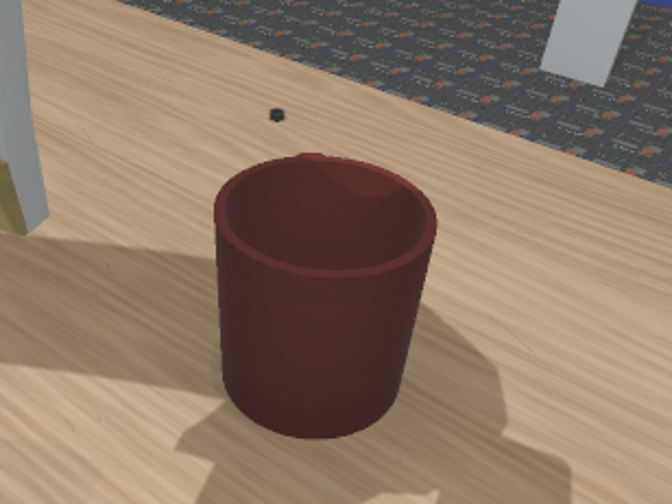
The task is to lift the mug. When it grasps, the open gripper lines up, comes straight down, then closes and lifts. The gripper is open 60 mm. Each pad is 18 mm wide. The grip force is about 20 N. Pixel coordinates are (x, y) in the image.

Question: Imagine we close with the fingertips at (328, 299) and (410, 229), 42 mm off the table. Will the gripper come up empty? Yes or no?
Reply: No
